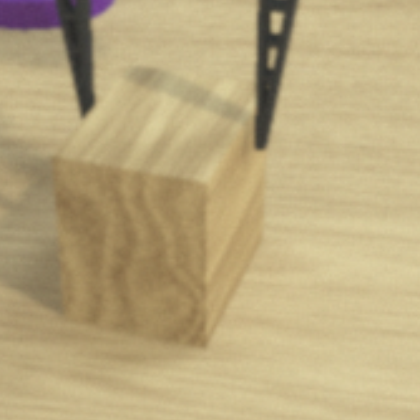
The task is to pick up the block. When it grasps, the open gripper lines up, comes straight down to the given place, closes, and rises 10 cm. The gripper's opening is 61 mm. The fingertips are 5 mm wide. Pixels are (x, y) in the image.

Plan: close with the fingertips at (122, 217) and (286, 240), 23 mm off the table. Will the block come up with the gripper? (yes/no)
no
